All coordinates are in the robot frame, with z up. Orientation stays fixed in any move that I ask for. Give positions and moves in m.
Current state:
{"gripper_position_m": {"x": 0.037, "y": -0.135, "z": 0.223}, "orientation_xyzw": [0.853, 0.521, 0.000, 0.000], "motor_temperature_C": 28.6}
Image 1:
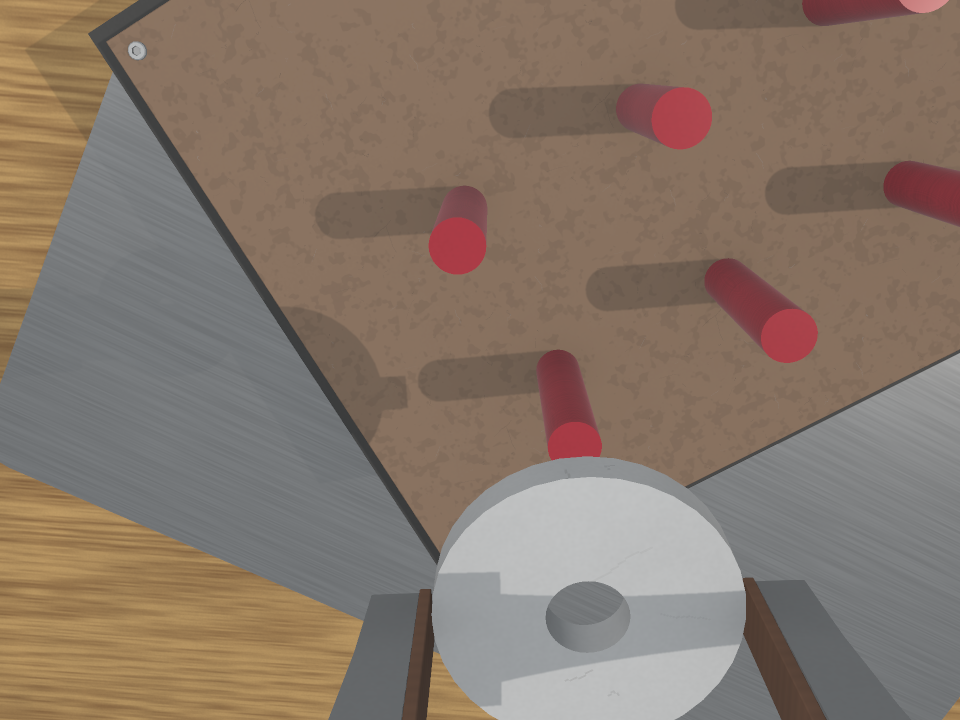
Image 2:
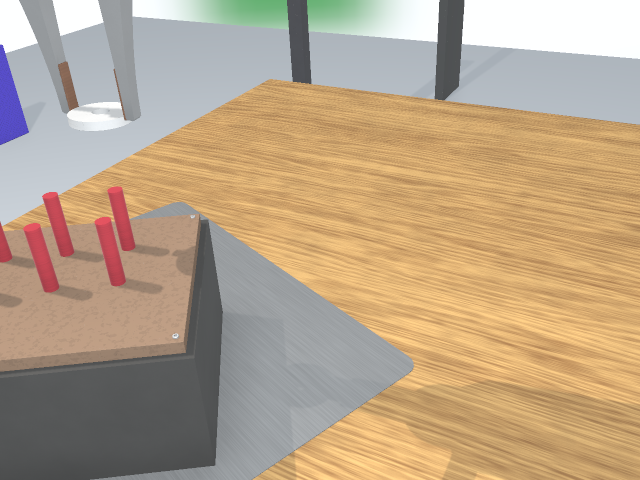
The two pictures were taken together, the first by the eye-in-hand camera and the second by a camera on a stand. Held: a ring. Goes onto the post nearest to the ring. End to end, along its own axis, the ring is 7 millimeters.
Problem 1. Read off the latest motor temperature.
28.6 C
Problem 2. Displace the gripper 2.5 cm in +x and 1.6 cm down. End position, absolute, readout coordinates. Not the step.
{"x": 0.062, "y": -0.135, "z": 0.207}
